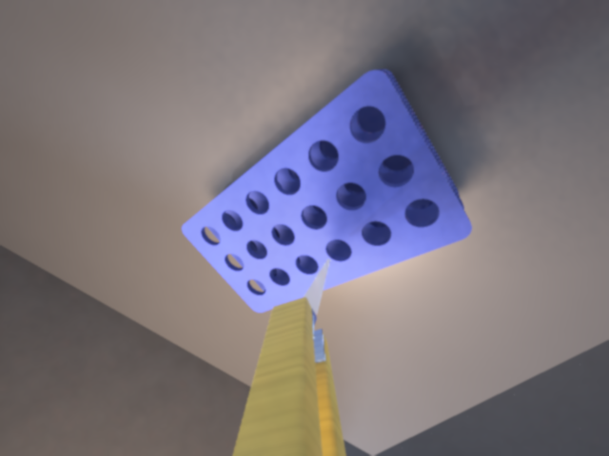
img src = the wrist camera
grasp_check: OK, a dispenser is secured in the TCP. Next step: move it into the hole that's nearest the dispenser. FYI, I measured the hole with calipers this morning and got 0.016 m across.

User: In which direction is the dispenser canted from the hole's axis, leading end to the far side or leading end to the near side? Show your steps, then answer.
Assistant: Leading end at (328, 260)
30 mm back along its center line: (312, 298)
If it were straight, that would be at (313, 297)
The difference has a component of 1.8 px to the far side
At about 1.48 px/mm, that's 1.8 / 1.48 = 1.2 mm
Its rear end leans asin(1.2 / 30) = 2° that way, so its leading end points to the near side
Answer: Near side
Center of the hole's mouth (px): (338, 250)
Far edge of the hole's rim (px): (334, 260)
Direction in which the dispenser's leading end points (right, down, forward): [0.34, -0.53, 0.78]
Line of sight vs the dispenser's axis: 41°
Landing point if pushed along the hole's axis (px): (334, 246)
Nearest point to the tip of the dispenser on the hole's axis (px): (333, 264)
